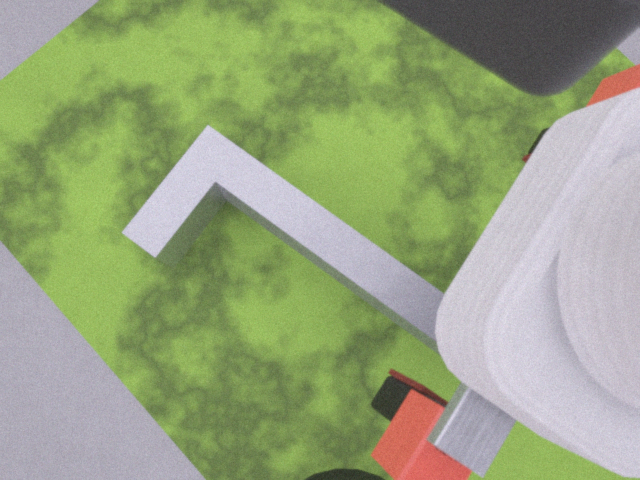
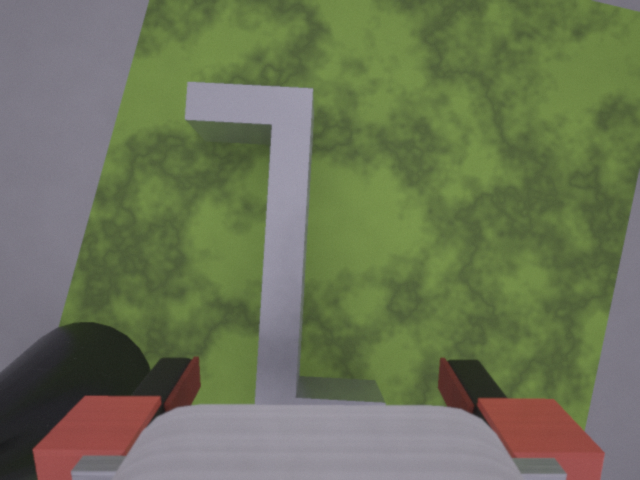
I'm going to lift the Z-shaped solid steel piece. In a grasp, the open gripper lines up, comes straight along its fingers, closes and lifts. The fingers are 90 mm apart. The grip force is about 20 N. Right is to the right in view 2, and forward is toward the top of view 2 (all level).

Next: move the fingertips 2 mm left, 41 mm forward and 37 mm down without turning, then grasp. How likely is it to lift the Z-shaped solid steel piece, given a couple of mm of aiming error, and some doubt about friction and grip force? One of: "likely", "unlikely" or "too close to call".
likely

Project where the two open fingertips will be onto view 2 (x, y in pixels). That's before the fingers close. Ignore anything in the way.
(219, 262) and (409, 264)

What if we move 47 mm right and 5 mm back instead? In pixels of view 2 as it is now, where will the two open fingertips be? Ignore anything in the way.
(324, 383) and (562, 385)

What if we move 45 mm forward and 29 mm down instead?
(220, 253) and (418, 254)

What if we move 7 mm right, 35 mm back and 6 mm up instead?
(213, 475) and (464, 477)

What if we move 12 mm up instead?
(191, 381) and (450, 382)
